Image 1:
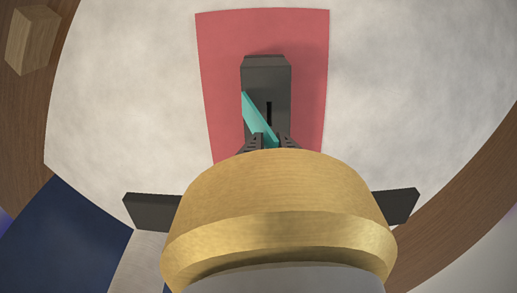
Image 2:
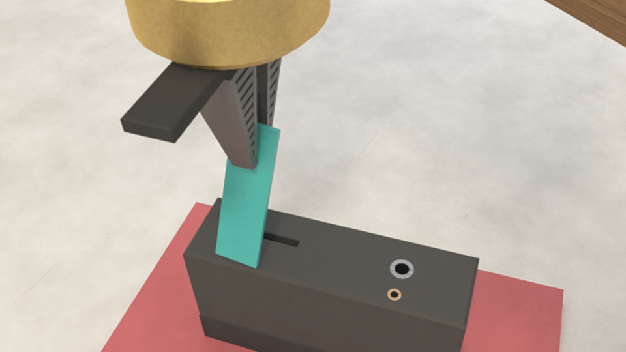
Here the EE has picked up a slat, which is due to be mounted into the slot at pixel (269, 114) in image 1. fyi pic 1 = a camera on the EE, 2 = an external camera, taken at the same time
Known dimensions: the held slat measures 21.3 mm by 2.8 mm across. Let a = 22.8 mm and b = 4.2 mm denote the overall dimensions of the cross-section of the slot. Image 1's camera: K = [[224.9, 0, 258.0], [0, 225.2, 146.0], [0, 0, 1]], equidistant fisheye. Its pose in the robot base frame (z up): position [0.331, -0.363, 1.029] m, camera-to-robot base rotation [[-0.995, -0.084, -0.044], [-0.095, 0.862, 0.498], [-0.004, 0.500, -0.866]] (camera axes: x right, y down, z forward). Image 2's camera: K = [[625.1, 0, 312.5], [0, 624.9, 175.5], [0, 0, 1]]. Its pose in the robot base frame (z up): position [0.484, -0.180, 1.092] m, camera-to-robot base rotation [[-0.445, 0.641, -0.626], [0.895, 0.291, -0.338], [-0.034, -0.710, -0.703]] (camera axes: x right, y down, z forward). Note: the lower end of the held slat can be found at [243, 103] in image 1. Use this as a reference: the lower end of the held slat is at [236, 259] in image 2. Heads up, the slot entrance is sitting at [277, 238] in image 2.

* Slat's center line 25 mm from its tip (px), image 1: [251, 117]
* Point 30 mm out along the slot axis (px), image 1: [270, 129]
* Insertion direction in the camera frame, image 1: [0.00, -0.50, 0.87]
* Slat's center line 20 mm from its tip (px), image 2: [241, 225]
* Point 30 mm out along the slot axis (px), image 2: [272, 197]
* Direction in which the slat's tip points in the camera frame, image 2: [-0.17, 0.85, 0.49]
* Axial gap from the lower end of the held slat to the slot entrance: 4 mm
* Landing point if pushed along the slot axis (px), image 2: [237, 264]
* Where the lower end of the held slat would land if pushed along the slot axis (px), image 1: [243, 101]

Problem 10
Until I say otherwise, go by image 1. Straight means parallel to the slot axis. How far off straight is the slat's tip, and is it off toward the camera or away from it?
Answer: 6°, toward the camera

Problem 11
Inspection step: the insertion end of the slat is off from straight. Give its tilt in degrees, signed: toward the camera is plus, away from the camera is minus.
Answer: 6°

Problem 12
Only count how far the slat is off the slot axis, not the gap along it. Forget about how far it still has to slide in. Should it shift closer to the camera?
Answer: No

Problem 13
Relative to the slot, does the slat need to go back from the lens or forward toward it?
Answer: Back from the lens, 11 mm.

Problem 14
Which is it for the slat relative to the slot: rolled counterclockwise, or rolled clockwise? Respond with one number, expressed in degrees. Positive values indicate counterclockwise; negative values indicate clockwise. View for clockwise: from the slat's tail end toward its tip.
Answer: -1

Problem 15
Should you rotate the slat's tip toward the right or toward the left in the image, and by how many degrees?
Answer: Toward the right, 18°

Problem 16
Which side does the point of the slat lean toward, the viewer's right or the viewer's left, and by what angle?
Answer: The viewer's left, 18°
